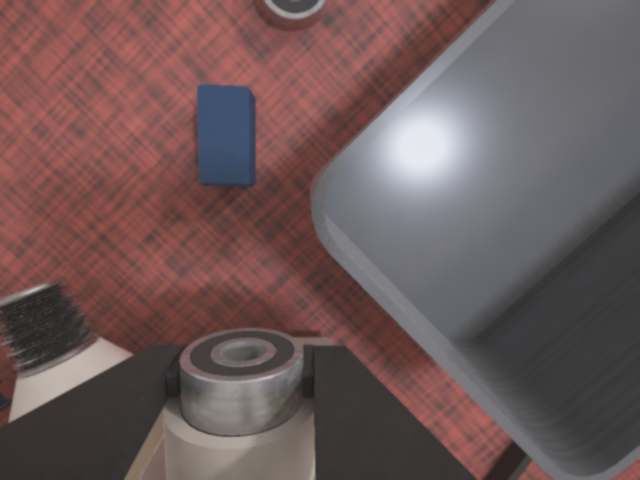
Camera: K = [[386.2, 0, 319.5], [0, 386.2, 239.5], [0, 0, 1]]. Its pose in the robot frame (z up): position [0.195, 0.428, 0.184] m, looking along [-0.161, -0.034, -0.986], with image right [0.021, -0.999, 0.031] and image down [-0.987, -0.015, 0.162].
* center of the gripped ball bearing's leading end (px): (244, 396)
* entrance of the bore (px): (243, 397)
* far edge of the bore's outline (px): (242, 368)
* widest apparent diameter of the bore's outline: 124 px
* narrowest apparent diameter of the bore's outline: 67 px
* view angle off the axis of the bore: 59°
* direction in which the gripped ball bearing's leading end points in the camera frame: [-0.02, 0.99, 0.16]
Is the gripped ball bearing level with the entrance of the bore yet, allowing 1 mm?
yes
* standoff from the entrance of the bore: 0.2 mm
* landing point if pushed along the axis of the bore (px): (244, 397)
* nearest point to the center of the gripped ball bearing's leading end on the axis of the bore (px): (243, 396)
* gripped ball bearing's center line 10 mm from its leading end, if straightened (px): (243, 353)
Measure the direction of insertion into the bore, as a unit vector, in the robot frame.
[-1.00, 0.00, 0.00]
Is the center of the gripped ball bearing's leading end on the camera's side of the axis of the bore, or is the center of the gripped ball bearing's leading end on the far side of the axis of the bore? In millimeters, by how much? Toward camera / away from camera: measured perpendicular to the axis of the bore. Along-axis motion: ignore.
0.1 mm to the camera's side
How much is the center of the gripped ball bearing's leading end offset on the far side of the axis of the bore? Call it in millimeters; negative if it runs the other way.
-0.1
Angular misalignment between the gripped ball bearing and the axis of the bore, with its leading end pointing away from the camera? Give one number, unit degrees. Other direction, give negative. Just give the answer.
0
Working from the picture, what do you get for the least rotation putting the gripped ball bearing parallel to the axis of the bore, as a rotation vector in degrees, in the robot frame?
[0, 0, 0]
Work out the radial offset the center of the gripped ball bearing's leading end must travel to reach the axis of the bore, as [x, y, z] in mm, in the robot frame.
[0.0, 0.2, 0.0]
